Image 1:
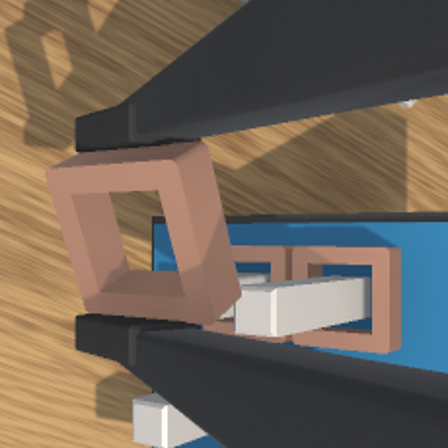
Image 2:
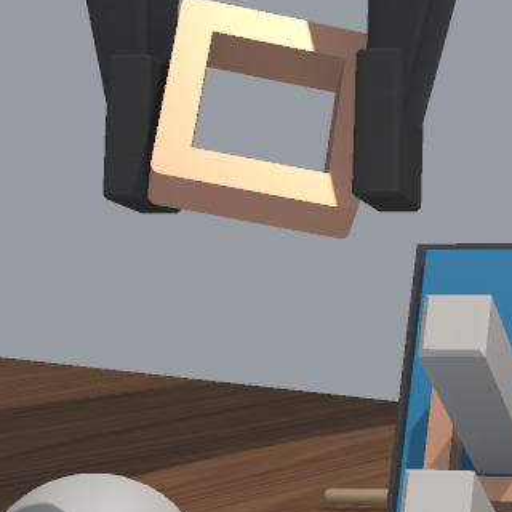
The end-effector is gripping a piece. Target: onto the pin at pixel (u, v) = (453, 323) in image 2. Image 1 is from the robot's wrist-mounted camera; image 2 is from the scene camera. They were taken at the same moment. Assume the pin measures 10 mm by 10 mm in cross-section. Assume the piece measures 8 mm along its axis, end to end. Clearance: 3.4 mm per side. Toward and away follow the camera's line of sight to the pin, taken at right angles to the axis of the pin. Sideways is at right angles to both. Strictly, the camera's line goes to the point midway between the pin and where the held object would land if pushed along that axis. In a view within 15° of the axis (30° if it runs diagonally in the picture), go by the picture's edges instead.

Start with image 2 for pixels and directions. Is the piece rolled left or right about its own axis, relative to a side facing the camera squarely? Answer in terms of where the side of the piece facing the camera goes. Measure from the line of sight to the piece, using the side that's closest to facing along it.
Right
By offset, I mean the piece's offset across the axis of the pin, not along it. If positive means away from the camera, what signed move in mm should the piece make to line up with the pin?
-15 mm
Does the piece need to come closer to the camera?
Yes.
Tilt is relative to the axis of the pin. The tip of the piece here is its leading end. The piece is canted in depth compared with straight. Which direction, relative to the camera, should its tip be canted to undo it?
Toward the camera
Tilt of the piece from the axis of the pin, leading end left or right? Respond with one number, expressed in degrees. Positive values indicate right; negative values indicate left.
-20
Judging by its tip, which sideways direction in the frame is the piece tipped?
Left
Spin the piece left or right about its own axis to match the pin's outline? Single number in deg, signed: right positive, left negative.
0
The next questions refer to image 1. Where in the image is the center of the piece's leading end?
[158, 223]
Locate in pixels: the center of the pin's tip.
[252, 311]
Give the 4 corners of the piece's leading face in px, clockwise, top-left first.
[77, 151], [207, 139], [244, 299], [117, 291]
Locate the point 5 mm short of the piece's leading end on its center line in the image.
[139, 235]
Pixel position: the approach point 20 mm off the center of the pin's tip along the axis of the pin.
[198, 319]
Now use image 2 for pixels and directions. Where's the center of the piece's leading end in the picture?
[262, 135]
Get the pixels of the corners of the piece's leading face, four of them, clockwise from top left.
[179, 32], [371, 71], [348, 241], [146, 203]
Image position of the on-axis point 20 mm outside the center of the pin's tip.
[425, 260]
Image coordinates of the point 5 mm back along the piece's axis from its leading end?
[266, 115]
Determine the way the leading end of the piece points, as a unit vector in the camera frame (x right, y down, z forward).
[-0.23, 0.37, 0.90]
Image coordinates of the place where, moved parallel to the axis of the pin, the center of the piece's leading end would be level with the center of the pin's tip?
[343, 280]
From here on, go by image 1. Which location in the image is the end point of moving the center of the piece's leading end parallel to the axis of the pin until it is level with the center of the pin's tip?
[283, 225]
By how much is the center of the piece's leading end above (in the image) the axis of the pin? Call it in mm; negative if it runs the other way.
17
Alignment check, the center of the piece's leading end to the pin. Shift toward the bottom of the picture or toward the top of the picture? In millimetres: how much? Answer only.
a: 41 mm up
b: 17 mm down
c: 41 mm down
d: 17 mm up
b
